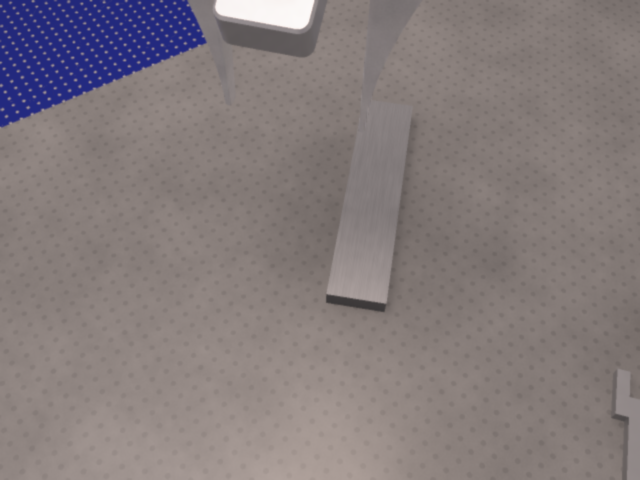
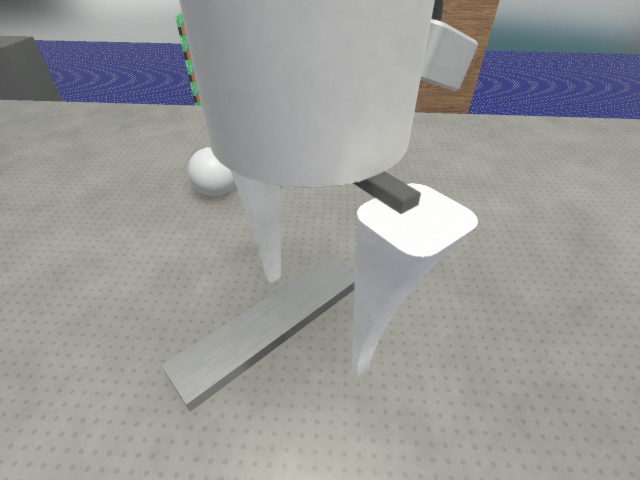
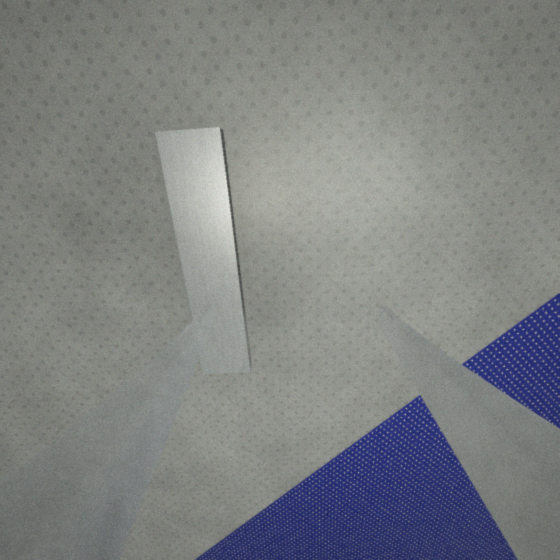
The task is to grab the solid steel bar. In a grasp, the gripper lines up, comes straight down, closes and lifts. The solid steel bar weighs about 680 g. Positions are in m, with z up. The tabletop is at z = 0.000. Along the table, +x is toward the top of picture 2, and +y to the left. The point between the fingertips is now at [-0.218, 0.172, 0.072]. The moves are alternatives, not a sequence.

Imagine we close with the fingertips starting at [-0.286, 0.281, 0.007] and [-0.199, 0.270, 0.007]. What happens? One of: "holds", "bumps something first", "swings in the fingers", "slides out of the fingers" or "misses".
bumps something first

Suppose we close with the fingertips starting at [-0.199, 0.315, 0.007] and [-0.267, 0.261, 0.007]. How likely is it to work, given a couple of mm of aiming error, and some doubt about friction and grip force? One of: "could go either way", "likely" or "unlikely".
unlikely

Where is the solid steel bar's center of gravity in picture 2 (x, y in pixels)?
[274, 319]

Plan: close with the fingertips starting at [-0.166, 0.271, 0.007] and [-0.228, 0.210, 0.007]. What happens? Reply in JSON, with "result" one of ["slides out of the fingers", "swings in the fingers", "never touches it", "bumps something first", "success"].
{"result": "swings in the fingers"}

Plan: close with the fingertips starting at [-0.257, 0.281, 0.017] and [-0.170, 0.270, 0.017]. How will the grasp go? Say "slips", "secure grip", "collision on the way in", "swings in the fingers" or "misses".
misses

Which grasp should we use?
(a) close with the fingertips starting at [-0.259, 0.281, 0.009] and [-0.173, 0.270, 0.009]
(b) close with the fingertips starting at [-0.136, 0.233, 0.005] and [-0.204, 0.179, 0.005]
(b)

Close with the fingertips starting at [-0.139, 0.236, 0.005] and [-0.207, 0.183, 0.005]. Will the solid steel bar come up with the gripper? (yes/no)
yes

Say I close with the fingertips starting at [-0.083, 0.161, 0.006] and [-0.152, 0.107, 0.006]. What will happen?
It swings in the fingers, since they grip too far from its center of mass.

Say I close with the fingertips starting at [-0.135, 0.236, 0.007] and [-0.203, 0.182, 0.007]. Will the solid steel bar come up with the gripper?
Yes

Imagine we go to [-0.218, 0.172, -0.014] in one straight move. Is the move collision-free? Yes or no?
No

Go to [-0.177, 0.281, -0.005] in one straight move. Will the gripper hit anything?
Yes.

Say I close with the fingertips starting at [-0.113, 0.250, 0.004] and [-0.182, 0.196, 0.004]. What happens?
A finger hits the solid steel bar on the way in.

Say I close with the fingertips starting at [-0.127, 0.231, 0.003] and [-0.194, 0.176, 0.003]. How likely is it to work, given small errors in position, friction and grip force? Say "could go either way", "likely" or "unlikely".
likely

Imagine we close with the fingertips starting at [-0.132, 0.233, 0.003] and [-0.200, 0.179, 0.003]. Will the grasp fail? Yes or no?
No
